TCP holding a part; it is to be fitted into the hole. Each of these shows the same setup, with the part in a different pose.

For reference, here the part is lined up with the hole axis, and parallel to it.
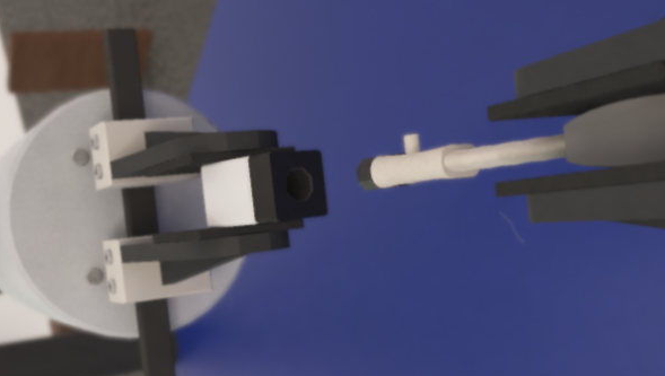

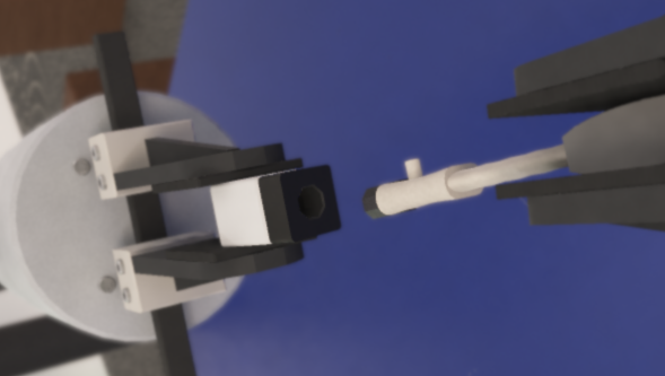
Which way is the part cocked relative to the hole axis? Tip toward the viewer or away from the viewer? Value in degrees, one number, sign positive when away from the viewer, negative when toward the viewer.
+0.6

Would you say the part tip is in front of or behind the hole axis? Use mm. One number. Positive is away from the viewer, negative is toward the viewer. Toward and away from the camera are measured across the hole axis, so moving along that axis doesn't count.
-0.5
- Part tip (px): (373, 203)
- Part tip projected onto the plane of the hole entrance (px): (310, 210)

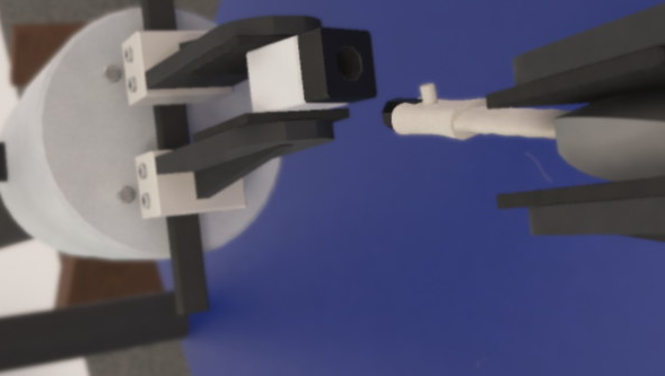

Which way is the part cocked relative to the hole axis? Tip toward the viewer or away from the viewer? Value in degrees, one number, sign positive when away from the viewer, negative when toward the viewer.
+11.7
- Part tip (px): (394, 114)
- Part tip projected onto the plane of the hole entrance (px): (354, 122)

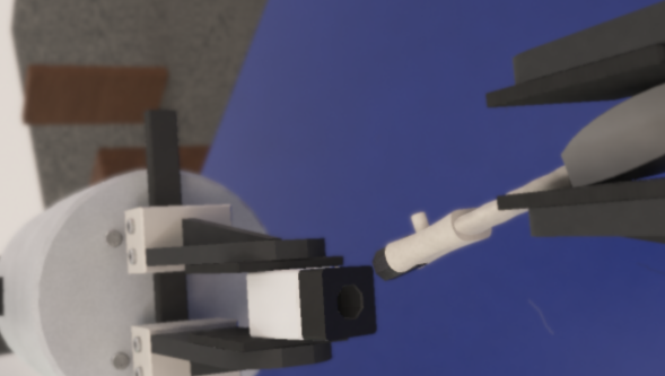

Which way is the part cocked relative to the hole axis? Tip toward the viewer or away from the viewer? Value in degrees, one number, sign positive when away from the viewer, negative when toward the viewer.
+2.0

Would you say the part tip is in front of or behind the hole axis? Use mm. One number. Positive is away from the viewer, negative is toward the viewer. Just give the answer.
-1.6
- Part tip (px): (384, 266)
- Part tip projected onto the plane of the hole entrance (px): (343, 267)

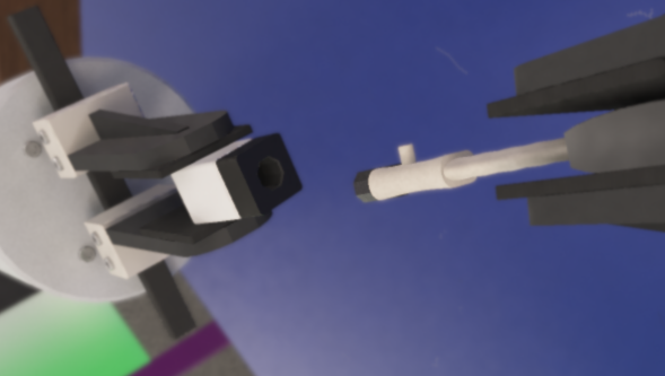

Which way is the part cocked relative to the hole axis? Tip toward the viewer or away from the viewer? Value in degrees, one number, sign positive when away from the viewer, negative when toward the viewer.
0.0

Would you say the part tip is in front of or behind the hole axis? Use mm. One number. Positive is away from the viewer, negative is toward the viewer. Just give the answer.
-3.8
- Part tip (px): (364, 186)
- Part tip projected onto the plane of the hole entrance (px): (260, 202)

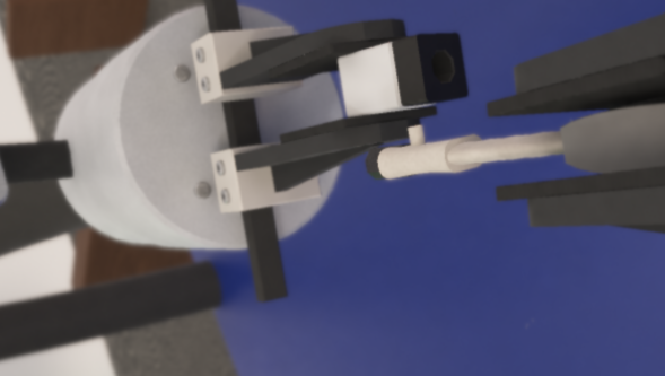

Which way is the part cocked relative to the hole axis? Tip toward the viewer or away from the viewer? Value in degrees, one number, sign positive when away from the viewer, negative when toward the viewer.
+3.1

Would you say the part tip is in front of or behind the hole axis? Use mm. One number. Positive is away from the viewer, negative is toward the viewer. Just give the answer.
-25.7
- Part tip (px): (376, 163)
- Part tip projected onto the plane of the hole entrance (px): (369, 164)

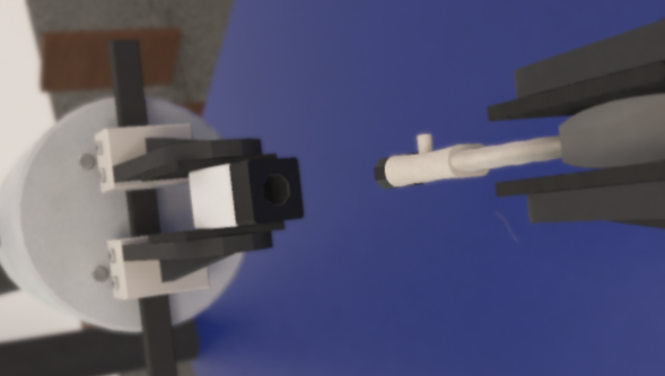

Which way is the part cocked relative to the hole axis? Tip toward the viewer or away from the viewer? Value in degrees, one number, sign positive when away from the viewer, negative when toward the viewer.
+4.1

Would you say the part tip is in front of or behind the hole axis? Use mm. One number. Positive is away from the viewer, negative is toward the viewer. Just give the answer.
0.0
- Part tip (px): (385, 173)
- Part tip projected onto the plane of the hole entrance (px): (276, 189)
